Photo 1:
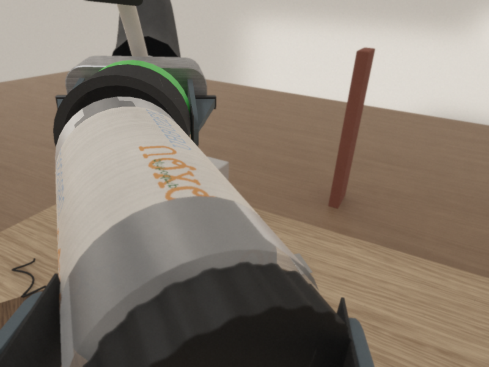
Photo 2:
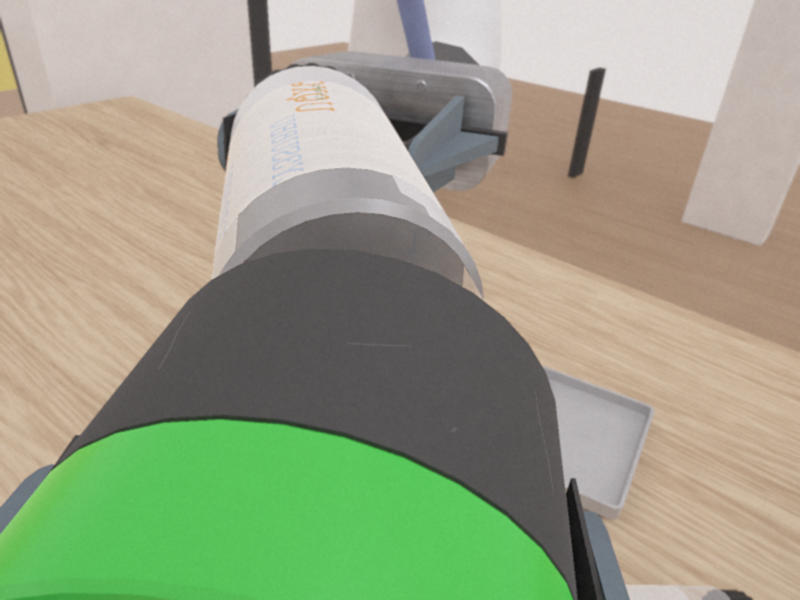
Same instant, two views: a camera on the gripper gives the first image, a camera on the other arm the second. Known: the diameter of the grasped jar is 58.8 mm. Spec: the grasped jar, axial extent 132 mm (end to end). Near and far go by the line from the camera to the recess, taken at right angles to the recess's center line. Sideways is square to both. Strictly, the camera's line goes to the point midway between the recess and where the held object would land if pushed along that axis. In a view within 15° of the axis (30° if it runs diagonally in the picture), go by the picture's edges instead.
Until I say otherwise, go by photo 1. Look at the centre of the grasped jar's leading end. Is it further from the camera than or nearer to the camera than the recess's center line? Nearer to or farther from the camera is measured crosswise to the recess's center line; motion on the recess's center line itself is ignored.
nearer

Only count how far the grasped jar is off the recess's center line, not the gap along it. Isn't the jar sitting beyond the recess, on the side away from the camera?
No

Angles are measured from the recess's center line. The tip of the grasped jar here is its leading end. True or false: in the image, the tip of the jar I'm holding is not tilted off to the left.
False

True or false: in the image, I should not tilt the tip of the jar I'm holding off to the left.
True
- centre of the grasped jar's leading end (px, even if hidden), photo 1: (124, 156)
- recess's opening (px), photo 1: (123, 142)
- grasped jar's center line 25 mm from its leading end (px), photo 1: (133, 179)
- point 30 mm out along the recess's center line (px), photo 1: (110, 164)
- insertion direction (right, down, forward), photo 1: [-0.11, -0.44, 0.89]
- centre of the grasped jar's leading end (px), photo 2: (352, 332)
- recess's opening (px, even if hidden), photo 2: (352, 425)
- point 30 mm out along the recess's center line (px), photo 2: (380, 326)
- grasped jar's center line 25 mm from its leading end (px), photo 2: (339, 273)
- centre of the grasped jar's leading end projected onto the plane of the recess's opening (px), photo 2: (323, 414)
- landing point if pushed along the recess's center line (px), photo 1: (132, 139)

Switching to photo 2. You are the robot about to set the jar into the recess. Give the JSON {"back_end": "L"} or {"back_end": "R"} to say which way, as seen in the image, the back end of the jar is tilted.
{"back_end": "L"}

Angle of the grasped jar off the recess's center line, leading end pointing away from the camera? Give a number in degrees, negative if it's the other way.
-6

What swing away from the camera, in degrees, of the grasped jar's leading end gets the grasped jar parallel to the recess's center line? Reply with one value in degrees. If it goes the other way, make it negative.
+6
